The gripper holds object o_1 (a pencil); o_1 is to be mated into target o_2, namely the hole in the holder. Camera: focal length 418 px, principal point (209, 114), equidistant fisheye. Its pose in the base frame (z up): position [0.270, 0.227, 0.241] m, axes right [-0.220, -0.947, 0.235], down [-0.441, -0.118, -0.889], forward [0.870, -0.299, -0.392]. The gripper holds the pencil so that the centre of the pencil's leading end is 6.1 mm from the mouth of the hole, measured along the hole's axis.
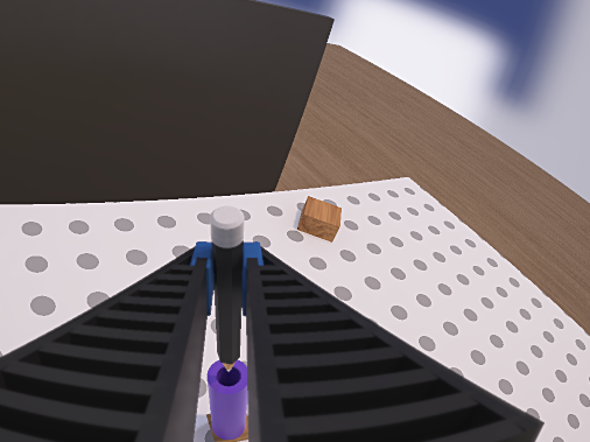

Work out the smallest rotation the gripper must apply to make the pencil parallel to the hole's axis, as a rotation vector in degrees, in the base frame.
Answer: [0, 0, 0]

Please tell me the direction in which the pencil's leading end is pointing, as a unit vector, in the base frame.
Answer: [0.01, -0.28, -0.96]

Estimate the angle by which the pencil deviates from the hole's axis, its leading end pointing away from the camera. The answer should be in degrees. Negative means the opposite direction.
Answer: 0
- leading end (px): (228, 370)
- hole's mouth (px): (228, 375)
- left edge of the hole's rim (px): (216, 375)
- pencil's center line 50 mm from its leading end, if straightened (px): (228, 309)
